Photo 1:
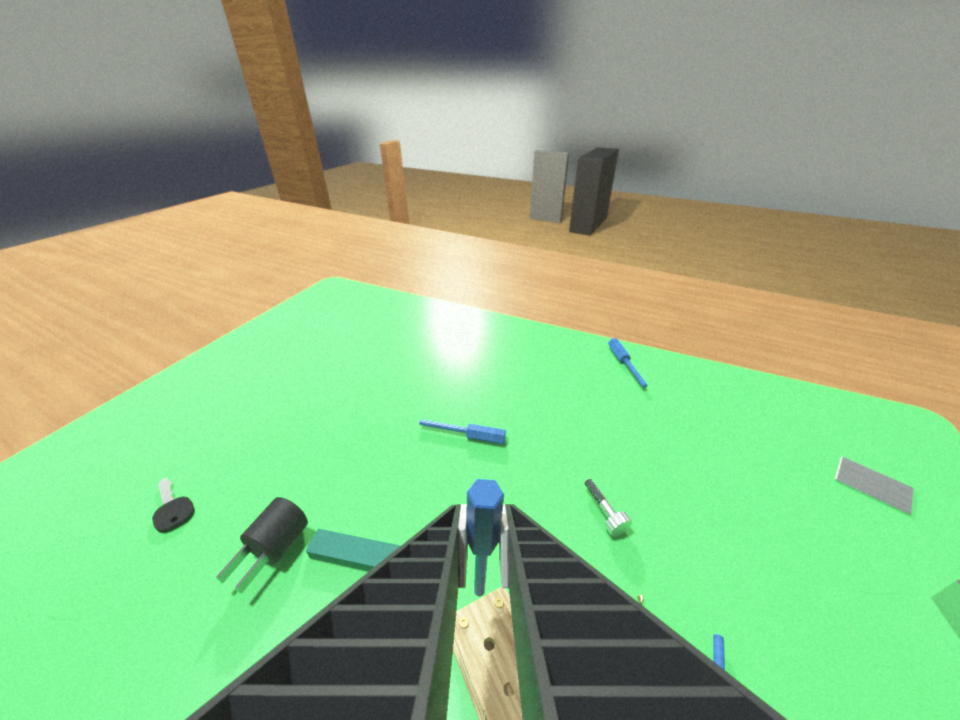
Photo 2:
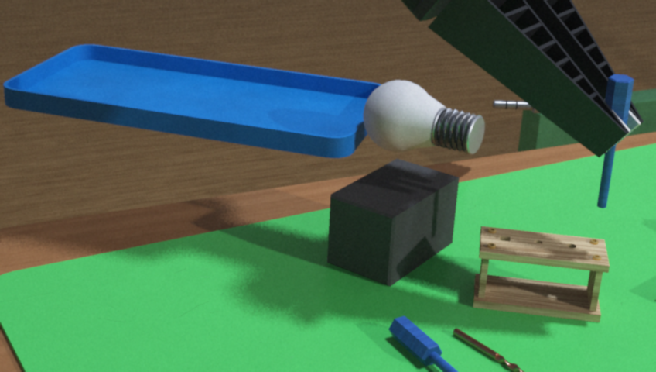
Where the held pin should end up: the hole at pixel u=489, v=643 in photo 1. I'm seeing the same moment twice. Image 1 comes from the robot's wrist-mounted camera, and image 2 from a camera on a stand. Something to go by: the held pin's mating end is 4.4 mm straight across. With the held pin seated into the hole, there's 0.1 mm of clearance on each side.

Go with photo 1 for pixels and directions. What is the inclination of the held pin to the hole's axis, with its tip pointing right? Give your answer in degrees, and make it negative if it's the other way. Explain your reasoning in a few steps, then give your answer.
Tip at [479, 590]
50 mm back along its center line: [483, 518]
If it were straight, that would be at [477, 518]
The difference has a component of 6.0 px right
At about 3.2 px/mm, that's 6.0 / 3.2 = 1.9 mm
Its top leans asin(1.9 / 50) = 2° that way, so its tip points left
So: -2
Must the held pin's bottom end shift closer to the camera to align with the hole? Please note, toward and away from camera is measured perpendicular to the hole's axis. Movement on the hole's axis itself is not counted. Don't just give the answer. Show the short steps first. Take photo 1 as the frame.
Photo 1: tip at [479, 590], hole at [489, 643]
Photo 2: tip at [601, 206], hole at [571, 245]
Let g be the gap along the axis, d the offset away from photo 1's camera, and s the offset to the right in photo 1
s ≈ -3.7 mm
In photo 1 it looks 16.4 mm out along the axis: 0.3 g + 0.95 d + 0.03 s = 16.4
In photo 2 it looks 20.5 mm out along the axis: 0.9 g - 0.15 d - 0.41 s = 20.5
Solving: g = 22.8 mm, d = 10.2 mm
So: yes
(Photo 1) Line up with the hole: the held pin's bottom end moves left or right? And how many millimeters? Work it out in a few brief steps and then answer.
Tip at [479, 590], hole at [489, 643]
Gap along the axis ≈ 22.8 mm
Pushed straight in, it lands at [479, 615]
Its miss has a component of 9.0 px left
Scale that way ≈ 2.43 px/mm
Offset = 9.0 / 2.43 = 3.7 mm
So: right, 3.7 mm
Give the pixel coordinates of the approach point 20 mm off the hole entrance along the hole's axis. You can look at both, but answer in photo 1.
[489, 623]
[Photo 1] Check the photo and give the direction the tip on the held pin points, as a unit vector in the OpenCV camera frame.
[-0.02, 0.81, 0.59]
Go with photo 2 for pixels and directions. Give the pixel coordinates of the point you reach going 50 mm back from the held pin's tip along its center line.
[616, 107]
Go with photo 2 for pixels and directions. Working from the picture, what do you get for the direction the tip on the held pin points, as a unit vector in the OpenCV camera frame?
[-0.02, 0.90, 0.43]
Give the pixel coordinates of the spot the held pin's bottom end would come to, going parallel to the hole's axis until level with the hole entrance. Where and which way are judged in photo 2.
[594, 249]
